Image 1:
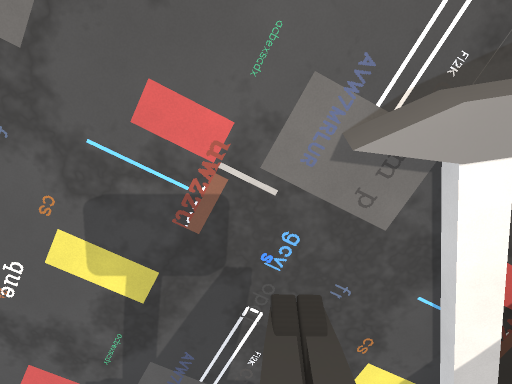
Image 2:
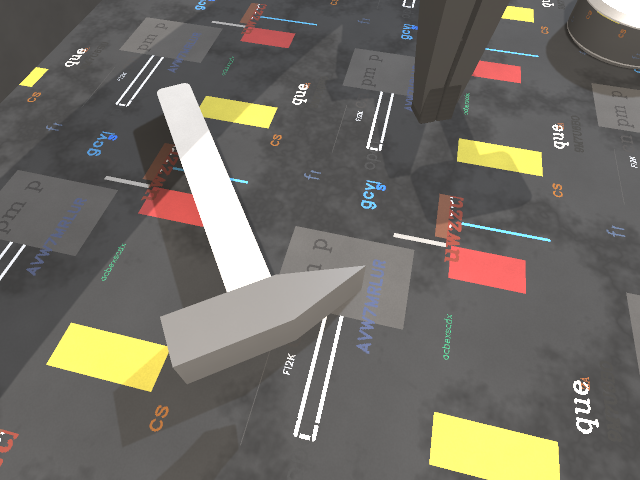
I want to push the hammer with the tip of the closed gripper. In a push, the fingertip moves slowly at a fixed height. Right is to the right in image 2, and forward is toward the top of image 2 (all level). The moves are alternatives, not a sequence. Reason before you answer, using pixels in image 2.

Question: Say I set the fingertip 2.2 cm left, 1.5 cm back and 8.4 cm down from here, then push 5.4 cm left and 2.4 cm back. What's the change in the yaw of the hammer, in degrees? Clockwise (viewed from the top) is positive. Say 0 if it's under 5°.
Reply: Center of mass: (248, 302)
Path: (356, 264) to (245, 306)
Looking along the push, its line passes 0.2 cm right of the center of mass.
That leaves almost no lever to turn it.
Answer: 0

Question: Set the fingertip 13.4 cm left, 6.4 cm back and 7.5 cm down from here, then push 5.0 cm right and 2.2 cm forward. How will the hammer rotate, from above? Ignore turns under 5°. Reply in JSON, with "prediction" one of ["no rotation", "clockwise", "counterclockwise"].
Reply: Center of mass: (248, 302)
Path: (101, 351) to (225, 305)
Looking along the push, its line passes 0.2 cm left of the center of mass.
That leaves almost no lever to turn it.
Answer: {"prediction": "no rotation"}

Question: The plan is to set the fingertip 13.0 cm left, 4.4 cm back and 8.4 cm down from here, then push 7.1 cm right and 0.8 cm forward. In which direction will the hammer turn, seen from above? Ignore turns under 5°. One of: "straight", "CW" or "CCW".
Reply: Center of mass: (248, 302)
Path: (128, 317) to (280, 301)
Looking along the push, its line passes 0.2 cm left of the center of mass.
The fingertip meets that side 73° from head-on, so it slides along it, and the force ends up left of the center of mass.
That turns it clockwise.
Answer: CW

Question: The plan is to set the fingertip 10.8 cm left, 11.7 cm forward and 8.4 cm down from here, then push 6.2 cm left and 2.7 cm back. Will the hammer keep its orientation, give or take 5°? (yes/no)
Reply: Center of mass: (248, 302)
Path: (219, 94) to (117, 121)
Looking along the push, its line passes 15.7 cm right of the center of mass.
Pushing on the right turns it counterclockwise.
Answer: no
